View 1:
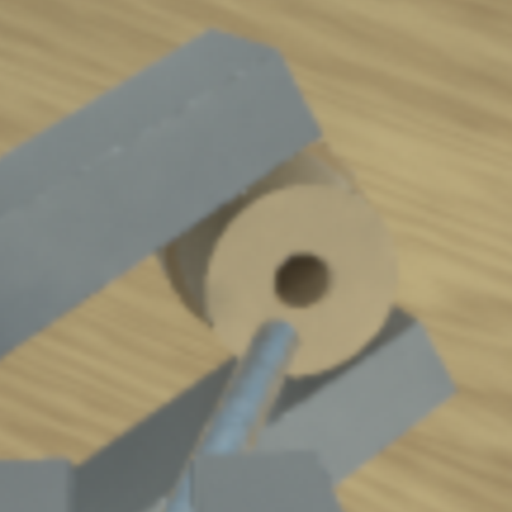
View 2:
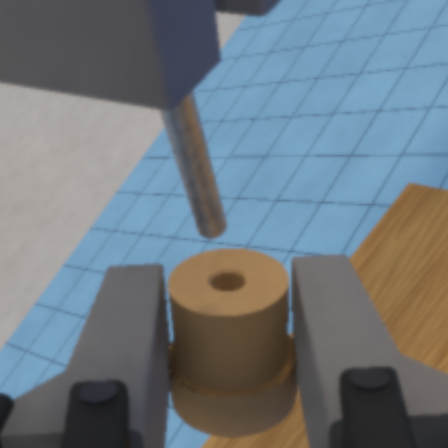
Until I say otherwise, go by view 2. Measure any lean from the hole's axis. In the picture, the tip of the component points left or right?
right

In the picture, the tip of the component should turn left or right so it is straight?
left

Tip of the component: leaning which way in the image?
Right

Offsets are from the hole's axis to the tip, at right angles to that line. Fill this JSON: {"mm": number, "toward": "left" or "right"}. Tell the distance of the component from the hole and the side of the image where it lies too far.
{"mm": 1.9, "toward": "left"}

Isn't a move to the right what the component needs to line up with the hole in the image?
Yes

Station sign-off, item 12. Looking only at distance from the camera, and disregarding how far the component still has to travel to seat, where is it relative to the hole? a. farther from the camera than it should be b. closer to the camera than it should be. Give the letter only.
b

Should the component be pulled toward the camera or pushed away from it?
pushed

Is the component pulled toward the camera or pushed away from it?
pulled

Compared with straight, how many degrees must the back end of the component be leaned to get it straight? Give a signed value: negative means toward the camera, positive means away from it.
+25°

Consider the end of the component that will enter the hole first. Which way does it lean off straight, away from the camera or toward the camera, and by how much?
Away from the camera, 25°

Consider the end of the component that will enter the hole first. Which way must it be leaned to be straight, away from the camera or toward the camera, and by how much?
Toward the camera, 25°
